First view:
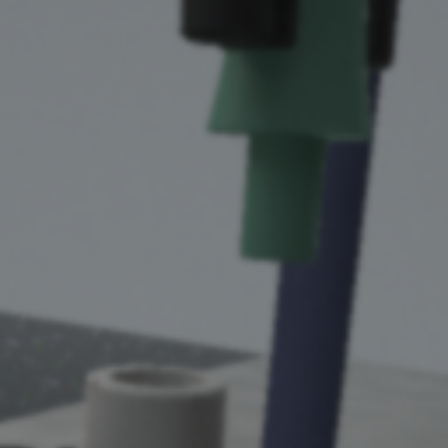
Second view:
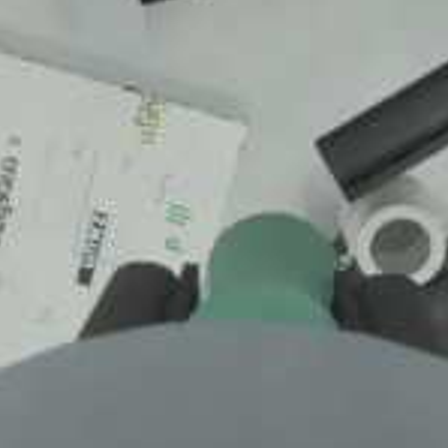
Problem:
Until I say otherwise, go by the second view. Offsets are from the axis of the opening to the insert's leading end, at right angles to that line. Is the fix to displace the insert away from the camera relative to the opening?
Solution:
Yes
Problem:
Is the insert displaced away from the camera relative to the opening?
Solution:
No
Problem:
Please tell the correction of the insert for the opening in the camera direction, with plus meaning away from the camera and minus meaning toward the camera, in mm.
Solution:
+7.7 mm
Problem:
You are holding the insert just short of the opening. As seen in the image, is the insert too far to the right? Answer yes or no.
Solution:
No
